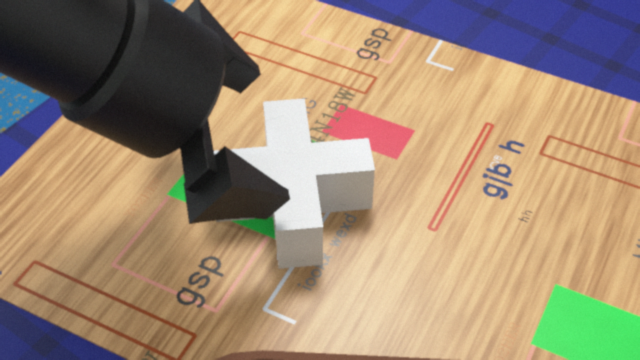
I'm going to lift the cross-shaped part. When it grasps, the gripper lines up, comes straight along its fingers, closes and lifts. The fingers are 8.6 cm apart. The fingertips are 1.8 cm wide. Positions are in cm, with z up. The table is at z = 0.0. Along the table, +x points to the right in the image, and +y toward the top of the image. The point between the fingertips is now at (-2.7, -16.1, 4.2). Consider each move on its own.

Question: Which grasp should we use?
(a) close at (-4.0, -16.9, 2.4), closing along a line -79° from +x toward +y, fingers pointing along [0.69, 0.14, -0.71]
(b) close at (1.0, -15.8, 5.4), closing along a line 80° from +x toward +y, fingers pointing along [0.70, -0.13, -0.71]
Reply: (a)

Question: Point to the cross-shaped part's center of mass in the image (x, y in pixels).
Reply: (292, 180)

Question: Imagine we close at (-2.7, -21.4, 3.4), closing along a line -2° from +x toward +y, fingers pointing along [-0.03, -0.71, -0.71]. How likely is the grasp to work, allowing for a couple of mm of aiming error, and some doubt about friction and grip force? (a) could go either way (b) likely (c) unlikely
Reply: b

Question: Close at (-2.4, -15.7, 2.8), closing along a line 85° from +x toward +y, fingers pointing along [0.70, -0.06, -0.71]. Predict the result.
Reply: It's held firmly, and lifts cleanly.

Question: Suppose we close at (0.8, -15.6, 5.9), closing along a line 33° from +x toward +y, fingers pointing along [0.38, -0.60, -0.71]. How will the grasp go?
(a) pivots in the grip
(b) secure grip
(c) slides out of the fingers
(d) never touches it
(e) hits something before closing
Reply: d

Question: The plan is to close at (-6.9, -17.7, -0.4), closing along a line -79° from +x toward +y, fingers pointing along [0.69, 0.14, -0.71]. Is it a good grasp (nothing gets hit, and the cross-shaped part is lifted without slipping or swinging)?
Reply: No

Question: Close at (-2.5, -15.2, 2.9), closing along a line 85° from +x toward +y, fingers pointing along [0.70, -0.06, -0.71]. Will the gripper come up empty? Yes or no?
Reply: No

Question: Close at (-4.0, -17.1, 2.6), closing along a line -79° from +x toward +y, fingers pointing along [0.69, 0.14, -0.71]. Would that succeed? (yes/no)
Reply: yes

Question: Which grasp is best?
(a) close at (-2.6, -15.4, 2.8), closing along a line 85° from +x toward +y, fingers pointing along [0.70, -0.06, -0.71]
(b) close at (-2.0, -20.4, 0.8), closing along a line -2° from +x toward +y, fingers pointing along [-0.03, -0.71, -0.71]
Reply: (a)

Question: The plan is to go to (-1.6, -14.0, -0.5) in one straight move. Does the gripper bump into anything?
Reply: Yes.
